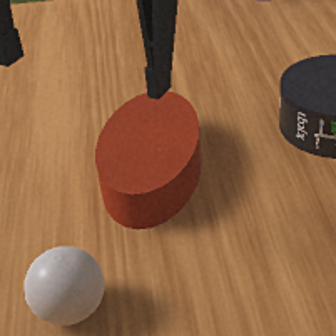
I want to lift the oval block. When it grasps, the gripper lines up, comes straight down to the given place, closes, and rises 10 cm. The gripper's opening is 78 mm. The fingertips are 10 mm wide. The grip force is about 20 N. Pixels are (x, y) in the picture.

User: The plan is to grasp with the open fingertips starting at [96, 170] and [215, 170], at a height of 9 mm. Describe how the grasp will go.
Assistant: It's held firmly, and lifts cleanly.
